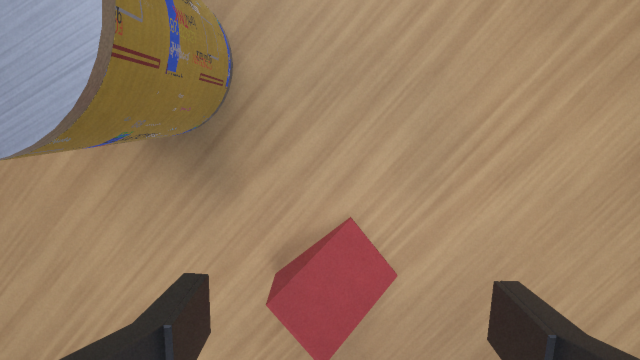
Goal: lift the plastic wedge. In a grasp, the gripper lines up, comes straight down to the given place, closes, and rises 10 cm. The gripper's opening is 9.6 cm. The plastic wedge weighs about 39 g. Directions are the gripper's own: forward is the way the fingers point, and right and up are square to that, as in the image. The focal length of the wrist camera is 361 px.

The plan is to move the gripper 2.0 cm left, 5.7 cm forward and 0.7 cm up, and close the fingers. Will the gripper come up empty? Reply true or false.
true

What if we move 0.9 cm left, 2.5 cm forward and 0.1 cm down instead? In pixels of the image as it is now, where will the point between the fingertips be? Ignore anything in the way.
(324, 276)

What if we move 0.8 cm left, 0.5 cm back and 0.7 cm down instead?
(324, 333)
